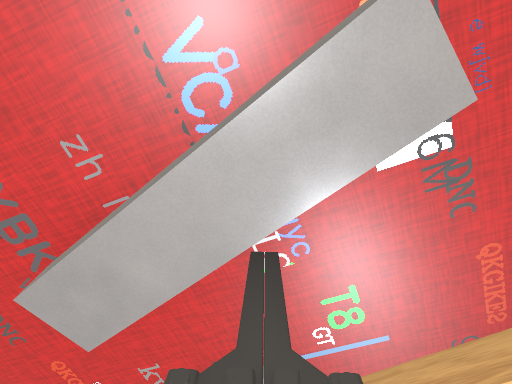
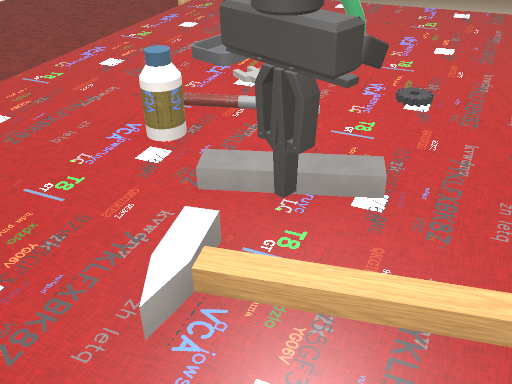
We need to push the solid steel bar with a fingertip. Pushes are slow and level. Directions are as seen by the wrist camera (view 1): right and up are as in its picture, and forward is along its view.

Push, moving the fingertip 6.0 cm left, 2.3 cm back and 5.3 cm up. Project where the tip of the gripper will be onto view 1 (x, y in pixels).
(93, 132)

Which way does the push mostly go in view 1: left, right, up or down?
left

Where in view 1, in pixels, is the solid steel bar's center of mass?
(208, 202)

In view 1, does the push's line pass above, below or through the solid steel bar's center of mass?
Below it

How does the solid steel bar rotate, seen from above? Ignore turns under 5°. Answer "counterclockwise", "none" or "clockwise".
clockwise
